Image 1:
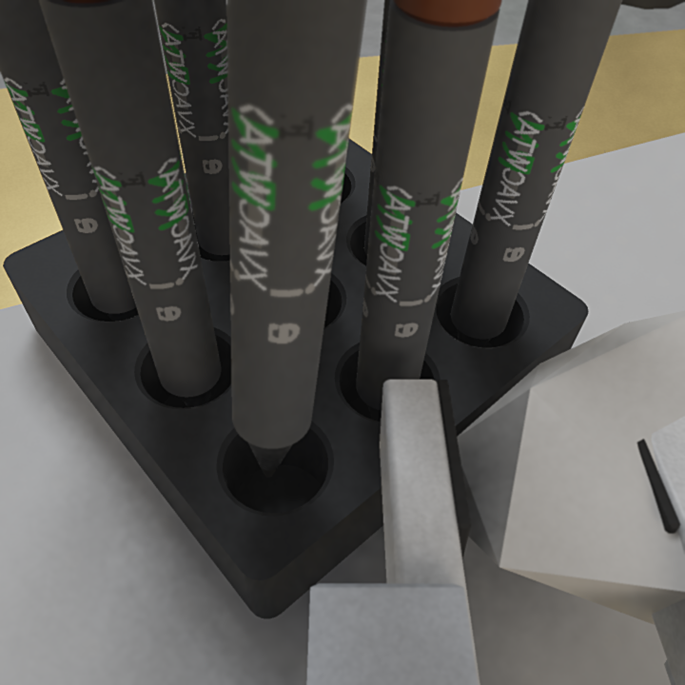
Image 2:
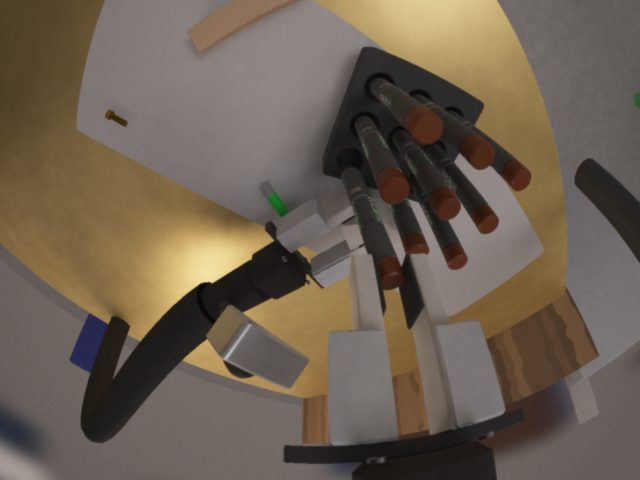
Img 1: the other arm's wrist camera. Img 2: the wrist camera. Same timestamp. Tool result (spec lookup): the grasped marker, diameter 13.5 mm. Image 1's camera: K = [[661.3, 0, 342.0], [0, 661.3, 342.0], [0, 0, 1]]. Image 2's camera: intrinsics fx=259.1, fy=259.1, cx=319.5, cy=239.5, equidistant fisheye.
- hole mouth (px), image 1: (275, 460)
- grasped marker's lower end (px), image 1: (268, 474)
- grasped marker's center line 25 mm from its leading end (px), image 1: (273, 393)
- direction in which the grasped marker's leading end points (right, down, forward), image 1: [-0.11, 0.68, 0.72]
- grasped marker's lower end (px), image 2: (345, 163)
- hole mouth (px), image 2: (350, 161)
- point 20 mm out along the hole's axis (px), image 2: (353, 173)
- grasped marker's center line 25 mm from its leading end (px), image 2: (352, 179)
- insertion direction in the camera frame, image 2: [0.00, -0.68, 0.73]
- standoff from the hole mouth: 1.9 mm
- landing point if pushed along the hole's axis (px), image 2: (345, 162)
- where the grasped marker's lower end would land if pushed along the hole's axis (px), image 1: (269, 479)
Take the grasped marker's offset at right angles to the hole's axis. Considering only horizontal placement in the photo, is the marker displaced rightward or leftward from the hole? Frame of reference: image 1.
It's displaced leftward.
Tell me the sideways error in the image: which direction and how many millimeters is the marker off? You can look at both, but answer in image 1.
Left, 1.6 mm
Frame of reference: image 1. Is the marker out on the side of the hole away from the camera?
No
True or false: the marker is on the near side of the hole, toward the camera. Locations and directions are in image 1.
True
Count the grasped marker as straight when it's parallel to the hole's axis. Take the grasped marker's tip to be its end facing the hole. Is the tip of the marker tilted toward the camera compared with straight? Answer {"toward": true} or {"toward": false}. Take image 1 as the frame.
{"toward": true}
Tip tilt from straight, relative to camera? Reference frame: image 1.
4° toward the camera.
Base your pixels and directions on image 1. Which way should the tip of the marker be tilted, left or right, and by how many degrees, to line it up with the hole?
Right, 5 degrees
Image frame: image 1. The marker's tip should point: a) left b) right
b
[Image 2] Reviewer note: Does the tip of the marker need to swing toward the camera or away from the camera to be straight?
The tip needs to swing 3° away from the camera.
